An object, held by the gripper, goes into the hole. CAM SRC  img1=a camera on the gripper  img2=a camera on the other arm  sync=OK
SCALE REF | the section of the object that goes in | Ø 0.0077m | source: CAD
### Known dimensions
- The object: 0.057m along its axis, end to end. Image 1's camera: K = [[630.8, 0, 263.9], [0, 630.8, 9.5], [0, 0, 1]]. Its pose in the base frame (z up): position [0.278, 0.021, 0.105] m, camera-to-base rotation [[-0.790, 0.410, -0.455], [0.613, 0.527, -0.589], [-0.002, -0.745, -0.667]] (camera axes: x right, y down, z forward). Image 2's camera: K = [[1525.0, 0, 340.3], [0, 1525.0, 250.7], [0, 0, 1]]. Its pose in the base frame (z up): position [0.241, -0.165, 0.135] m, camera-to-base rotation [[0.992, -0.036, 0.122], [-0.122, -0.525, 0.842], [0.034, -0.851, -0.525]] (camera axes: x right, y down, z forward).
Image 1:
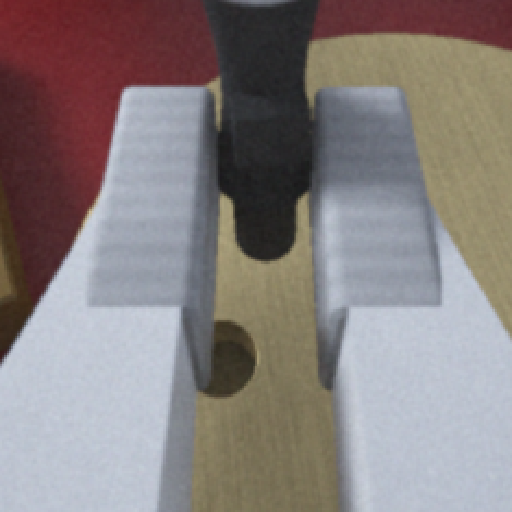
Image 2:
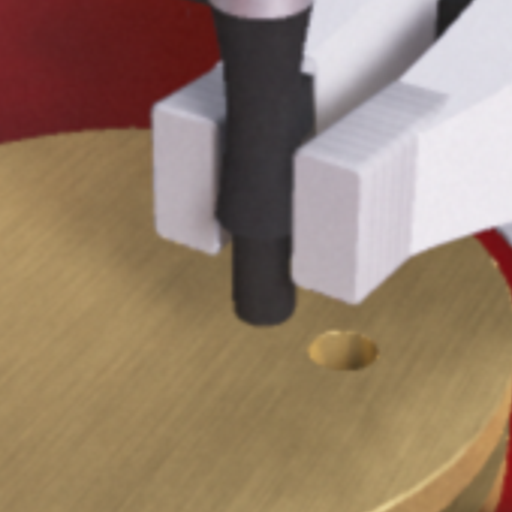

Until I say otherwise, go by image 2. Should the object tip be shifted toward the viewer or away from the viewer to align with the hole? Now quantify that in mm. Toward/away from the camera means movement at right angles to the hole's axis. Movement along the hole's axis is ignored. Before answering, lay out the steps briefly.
Image 2: tip at x=264, y=309, hole at x=344, y=350
Image 1: tip at x=265, y=234, hole at x=221, y=357
Let g be the gap along the axis, d the offset away from image 2's camera, and s the offset to the right in image 2
s ≈ -10.2 mm
In image 2 it looks 4.6 mm out along the axis: 0.82 g + 0.58 d + 0.02 s = 4.6
In image 1 it looks 12.4 mm out along the axis: 0.34 g - 0.88 d - 0.33 s = 12.4
Solving: g = 10.3 mm, d = -6.3 mm
Final answer: 6.3 mm away
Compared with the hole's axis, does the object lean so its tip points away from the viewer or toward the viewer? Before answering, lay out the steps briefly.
Tip at x=264, y=309
30 mm back along its center line: x=262, y=91
If it were straight, that would be at x=266, y=86
The difference has a component of 4.8 px toward the viewer
At about 3.91 px/mm, that's 4.8 / 3.91 = 1.2 mm
Its top leans asin(1.2 / 30) = 2° that way, so its tip points away from the viewer
Final answer: Away
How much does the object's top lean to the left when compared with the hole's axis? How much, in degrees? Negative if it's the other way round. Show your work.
Tip at x=264, y=309
30 mm back along its center line: x=262, y=91
If it were straight, that would be at x=266, y=86
The difference has a component of 3.4 px to the left
At about 8.97 px/mm, that's 3.4 / 8.97 = 0.4 mm
Its top leans asin(0.4 / 30) = 1° that way, so its tip points to the right
Final answer: 1
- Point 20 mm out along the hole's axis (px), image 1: x=212, y=283
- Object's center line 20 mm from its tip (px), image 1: x=263, y=130
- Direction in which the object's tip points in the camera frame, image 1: [0.01, 0.77, 0.64]
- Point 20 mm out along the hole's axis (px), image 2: x=349, y=217
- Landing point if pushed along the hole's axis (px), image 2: x=263, y=377
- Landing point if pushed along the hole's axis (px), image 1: x=265, y=273
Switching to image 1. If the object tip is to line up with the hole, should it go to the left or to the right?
Left
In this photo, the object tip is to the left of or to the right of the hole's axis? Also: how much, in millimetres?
6.3 mm right
